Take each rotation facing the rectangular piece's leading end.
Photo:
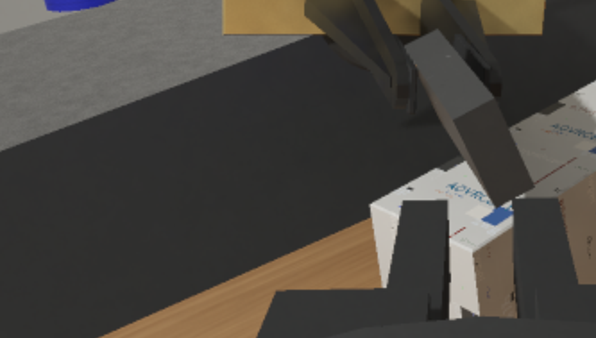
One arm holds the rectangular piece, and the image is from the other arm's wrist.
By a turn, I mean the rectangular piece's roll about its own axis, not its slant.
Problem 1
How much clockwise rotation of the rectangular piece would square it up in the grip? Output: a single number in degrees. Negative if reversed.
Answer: 28
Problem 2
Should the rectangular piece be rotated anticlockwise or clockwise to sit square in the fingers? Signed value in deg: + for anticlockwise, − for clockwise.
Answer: -28
